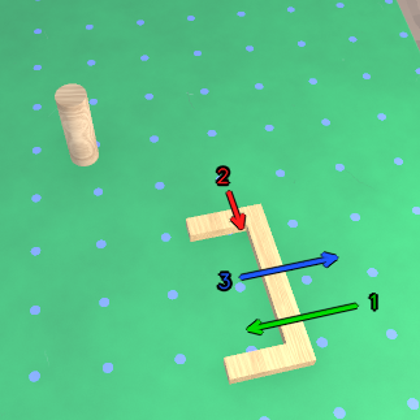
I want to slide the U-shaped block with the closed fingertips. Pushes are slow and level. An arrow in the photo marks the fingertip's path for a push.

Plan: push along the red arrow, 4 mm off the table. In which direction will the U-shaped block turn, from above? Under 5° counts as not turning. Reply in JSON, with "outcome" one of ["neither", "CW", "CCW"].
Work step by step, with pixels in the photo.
The push goes from (229, 192) to (241, 227).
In the photo, it goes mostly down.
The center of mass is at (259, 284).
The push's line passes through the center of mass.
Pushing down, through the center of mass, slides it with almost no turn.
Answer: {"outcome": "neither"}
